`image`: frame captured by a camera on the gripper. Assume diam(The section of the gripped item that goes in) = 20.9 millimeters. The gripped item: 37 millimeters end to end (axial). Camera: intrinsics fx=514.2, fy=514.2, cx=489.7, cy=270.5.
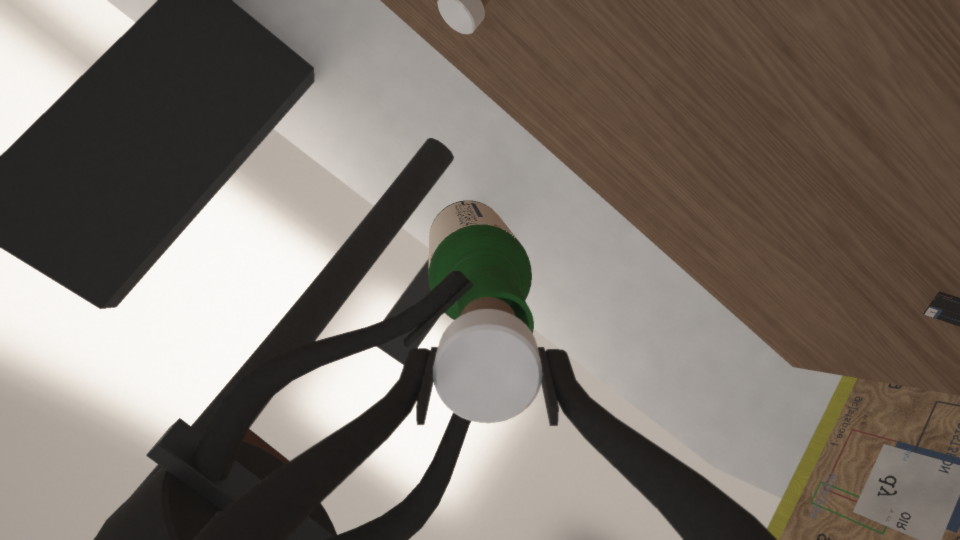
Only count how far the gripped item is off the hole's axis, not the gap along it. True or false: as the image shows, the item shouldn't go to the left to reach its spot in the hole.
True
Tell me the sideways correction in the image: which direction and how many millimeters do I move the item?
Right, 3.0 mm
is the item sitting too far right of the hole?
no
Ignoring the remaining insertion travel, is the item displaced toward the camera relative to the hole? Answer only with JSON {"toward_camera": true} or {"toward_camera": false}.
{"toward_camera": true}
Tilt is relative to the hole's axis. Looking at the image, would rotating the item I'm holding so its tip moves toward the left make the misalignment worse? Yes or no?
No
